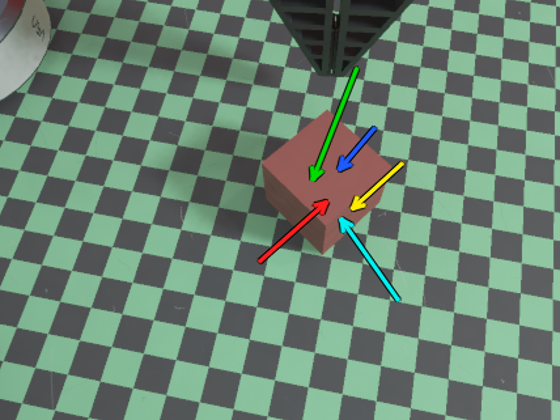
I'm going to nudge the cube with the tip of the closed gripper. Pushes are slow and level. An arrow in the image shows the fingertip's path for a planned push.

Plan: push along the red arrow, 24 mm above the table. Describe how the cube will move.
It slides, and turns counterclockwise by about 30° (seen from above).
